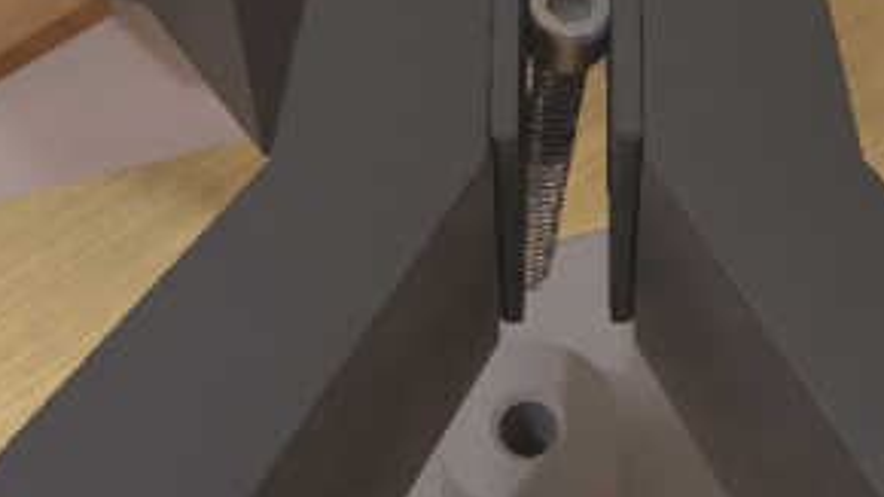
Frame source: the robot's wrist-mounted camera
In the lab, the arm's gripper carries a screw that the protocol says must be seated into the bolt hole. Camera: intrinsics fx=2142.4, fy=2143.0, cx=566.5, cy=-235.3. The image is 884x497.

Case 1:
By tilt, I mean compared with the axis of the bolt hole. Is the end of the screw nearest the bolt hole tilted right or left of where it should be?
left
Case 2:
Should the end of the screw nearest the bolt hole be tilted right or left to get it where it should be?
right
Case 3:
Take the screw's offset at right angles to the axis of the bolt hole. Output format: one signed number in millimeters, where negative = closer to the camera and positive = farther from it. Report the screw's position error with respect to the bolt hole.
3.7
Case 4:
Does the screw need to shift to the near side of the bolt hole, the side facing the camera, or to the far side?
near
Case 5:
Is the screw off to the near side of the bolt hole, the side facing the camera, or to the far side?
far
